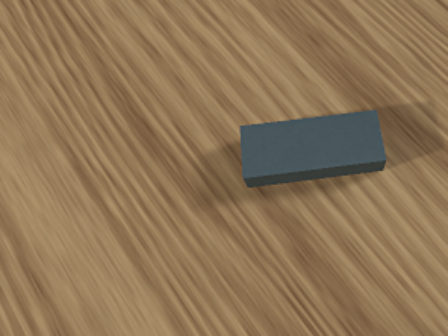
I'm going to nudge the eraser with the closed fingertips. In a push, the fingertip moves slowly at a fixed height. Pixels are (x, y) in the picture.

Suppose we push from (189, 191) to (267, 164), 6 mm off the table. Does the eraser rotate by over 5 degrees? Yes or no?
No
